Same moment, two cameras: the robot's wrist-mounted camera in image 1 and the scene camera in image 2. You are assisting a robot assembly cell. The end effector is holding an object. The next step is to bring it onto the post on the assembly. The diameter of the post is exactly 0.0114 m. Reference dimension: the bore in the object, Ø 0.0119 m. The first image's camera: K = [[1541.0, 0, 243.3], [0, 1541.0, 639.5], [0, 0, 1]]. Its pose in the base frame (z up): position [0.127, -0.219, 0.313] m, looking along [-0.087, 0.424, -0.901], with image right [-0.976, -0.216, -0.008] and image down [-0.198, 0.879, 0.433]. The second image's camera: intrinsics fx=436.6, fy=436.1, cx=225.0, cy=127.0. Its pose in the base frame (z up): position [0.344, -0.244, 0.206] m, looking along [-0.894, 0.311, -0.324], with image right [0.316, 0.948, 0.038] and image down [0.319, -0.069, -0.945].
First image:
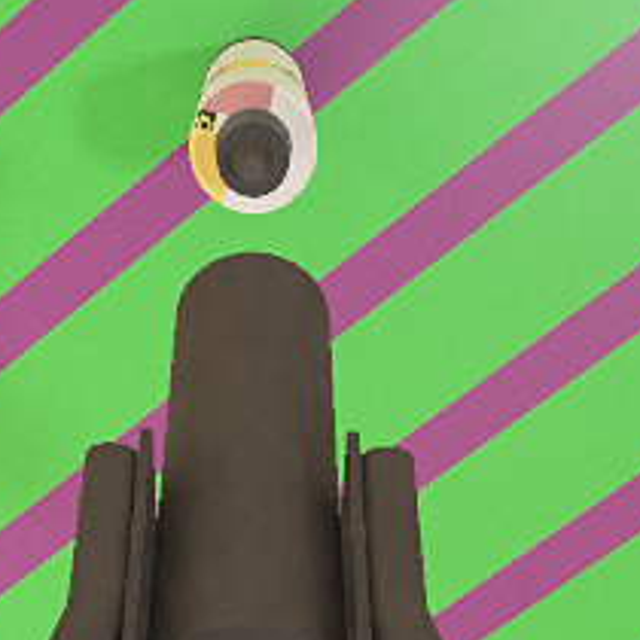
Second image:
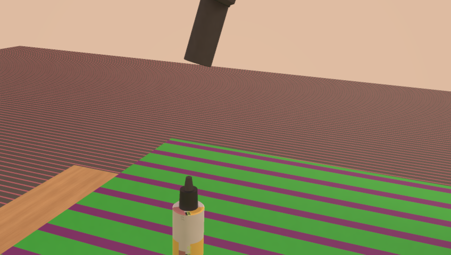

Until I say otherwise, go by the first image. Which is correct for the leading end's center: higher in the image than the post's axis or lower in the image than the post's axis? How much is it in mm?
Lower, 4.3 mm
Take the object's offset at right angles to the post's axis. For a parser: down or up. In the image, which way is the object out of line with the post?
down
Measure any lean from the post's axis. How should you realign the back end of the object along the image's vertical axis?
Tilt it up
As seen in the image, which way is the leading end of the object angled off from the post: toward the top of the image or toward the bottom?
top
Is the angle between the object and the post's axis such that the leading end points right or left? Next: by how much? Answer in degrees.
Right, 0.4°
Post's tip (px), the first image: (253, 168)
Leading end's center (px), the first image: (252, 320)
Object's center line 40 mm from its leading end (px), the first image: (247, 583)
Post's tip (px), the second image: (188, 177)
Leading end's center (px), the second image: (197, 63)
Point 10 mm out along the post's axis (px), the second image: (189, 161)
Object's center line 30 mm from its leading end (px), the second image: (213, 7)
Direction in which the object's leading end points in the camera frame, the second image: [-0.29, 0.94, 0.17]
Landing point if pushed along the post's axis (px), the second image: (195, 175)
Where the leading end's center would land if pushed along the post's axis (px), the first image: (253, 201)
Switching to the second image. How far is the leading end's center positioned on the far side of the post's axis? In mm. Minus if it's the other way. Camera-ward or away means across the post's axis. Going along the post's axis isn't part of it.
+2.1
